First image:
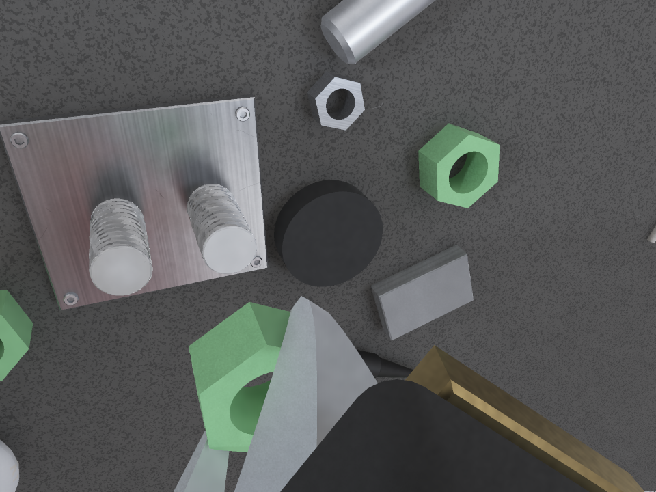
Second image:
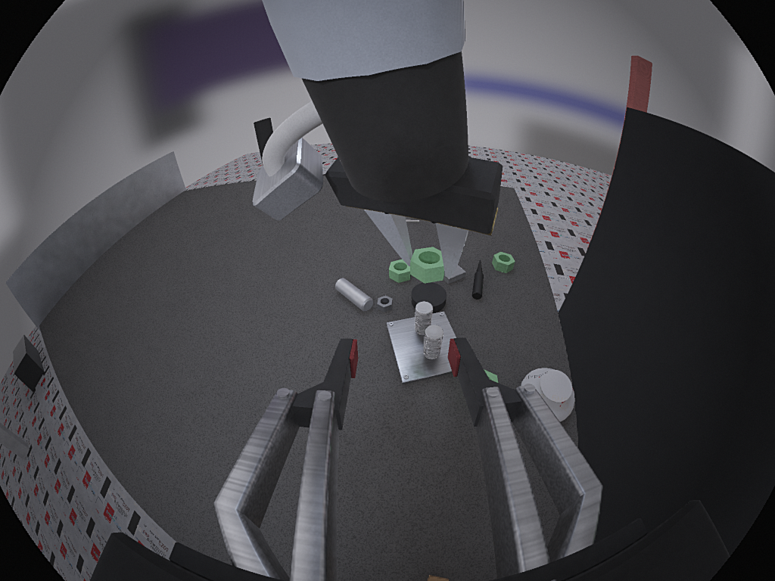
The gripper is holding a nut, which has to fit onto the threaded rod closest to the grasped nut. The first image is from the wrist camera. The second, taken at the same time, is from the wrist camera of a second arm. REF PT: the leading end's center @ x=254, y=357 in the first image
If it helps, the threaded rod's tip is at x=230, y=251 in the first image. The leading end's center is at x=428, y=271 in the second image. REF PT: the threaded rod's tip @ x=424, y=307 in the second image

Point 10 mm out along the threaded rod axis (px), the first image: x=236, y=265
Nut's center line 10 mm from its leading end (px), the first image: x=264, y=383
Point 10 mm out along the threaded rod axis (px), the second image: x=424, y=300
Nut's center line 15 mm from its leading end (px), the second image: x=429, y=259
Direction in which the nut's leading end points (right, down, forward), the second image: [0.05, 0.74, 0.67]
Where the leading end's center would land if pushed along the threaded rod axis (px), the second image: x=425, y=310
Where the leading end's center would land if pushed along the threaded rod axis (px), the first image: x=216, y=254
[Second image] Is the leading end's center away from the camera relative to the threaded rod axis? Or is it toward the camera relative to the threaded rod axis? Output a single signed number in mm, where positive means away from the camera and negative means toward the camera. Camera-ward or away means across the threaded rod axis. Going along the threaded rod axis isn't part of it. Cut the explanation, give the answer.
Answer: -4
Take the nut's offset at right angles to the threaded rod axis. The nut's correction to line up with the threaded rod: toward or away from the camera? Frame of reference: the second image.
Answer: Away
